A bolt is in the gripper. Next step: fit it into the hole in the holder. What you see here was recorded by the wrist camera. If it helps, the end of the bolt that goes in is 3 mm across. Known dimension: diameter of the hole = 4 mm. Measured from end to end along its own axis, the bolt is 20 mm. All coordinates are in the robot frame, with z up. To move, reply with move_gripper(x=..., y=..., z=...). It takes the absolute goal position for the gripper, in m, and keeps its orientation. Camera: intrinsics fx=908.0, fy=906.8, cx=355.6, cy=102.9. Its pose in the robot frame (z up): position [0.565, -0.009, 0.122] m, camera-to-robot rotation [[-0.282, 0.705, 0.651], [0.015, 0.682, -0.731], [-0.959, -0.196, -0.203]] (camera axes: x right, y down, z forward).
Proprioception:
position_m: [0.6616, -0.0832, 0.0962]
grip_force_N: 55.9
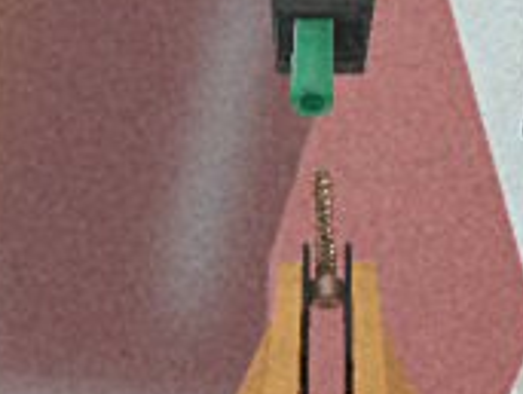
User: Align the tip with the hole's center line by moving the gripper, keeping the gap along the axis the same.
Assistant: move_gripper(x=0.6605, y=-0.0833, z=0.0980)
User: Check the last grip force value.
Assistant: 55.9 N
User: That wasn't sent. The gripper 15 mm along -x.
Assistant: move_gripper(x=0.6466, y=-0.0832, z=0.0962)
